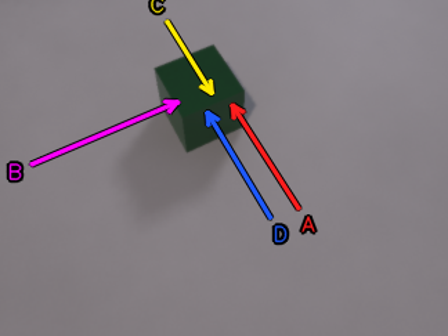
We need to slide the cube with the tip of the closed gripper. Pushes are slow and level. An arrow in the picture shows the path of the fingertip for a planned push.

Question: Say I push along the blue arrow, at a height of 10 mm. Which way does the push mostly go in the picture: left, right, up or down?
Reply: up

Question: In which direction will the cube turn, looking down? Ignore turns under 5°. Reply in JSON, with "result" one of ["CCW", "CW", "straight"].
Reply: {"result": "straight"}
